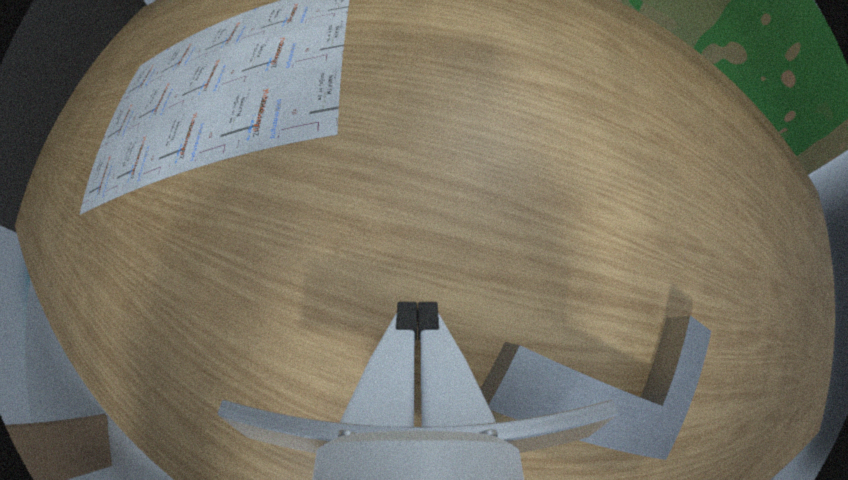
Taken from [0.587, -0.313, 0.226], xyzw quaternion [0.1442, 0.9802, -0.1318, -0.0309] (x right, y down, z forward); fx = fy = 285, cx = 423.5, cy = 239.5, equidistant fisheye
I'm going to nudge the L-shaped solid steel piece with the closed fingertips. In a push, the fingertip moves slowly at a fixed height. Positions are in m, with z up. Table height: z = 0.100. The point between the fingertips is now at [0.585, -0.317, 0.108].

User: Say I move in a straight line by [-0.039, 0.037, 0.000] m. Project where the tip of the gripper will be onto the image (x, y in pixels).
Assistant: [530, 359]

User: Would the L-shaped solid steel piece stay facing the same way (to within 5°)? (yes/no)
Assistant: yes

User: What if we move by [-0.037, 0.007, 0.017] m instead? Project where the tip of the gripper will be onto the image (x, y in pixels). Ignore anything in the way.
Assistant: [519, 291]

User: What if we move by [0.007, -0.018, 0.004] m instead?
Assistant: [389, 268]

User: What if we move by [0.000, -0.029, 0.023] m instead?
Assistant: [393, 223]
